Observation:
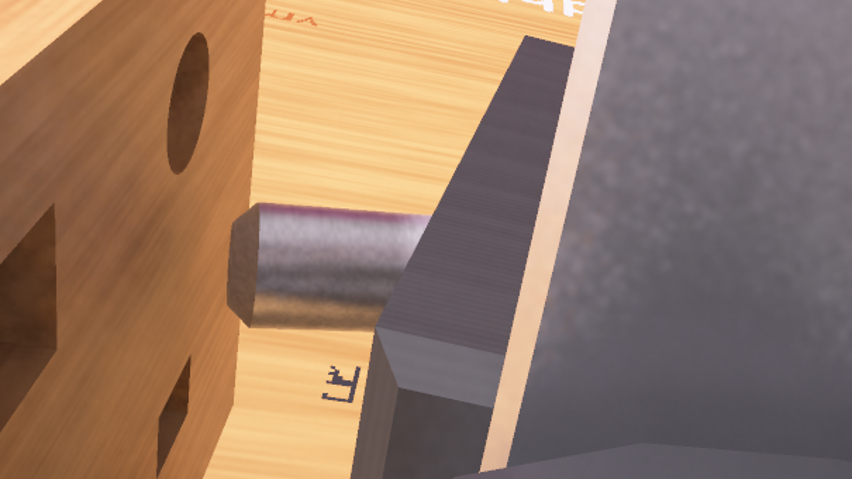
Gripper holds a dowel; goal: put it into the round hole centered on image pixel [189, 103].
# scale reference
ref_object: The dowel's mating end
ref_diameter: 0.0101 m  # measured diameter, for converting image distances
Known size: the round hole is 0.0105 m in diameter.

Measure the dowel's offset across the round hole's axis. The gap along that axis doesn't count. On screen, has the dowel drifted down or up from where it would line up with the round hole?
Down
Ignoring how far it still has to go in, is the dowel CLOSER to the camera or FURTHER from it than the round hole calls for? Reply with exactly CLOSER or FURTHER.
FURTHER
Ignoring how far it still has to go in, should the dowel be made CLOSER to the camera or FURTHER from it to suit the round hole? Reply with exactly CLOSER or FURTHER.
CLOSER
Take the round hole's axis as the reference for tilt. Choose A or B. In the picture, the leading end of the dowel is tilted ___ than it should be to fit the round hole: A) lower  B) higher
A
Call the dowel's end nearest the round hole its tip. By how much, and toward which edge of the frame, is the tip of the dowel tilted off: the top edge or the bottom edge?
6° toward the bottom edge
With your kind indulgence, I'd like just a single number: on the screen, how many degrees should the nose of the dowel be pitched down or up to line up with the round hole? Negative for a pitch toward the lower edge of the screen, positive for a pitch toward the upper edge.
+6°
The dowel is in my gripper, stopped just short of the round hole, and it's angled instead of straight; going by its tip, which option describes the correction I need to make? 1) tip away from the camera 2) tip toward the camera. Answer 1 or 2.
1
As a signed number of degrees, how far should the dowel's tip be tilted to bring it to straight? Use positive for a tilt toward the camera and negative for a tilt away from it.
-13°
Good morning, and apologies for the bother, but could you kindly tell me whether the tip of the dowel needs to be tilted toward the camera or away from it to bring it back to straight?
Away
